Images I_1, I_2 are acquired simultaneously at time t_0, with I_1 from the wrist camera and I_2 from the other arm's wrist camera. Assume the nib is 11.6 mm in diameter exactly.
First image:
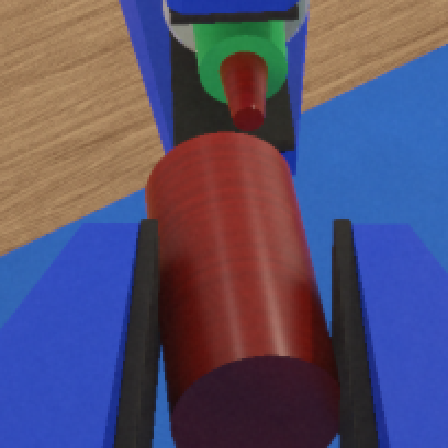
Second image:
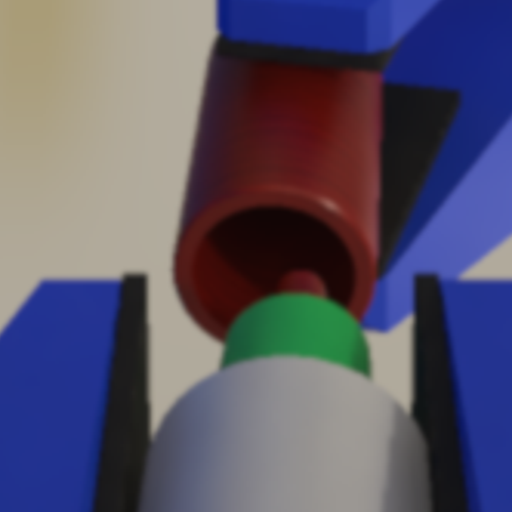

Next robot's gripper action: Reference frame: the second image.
Tilt the held cap's back end 4° away from the viewer, pivoting on its leading end. Shift the held cap 2.2 mm to the right and 4.0 mm toward the viewer. Then guide it straight on.
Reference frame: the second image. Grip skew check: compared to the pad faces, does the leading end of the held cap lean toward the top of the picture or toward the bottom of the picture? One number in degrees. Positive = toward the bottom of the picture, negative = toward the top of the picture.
8
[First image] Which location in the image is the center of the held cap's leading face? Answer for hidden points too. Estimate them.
(218, 188)
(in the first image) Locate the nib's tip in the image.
(248, 119)
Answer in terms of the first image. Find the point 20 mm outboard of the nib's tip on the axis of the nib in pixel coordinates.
(262, 250)
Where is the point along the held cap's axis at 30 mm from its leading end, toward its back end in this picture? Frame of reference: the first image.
(257, 414)
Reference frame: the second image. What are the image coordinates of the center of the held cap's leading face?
(273, 275)
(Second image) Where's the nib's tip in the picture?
(300, 291)
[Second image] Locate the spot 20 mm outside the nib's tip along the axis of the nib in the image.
(309, 158)
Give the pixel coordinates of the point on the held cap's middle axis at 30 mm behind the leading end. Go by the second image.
(293, 77)
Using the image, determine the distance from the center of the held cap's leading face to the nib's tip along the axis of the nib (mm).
8.3 mm
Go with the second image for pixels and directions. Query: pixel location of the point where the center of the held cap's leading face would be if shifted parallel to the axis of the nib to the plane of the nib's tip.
(268, 336)
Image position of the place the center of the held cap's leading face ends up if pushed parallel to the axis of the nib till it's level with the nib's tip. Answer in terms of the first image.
(214, 137)
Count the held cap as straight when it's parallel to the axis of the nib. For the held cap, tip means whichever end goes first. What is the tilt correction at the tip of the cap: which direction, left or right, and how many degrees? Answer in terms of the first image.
Right, 4°
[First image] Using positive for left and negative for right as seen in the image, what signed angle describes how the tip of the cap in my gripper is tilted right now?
4°
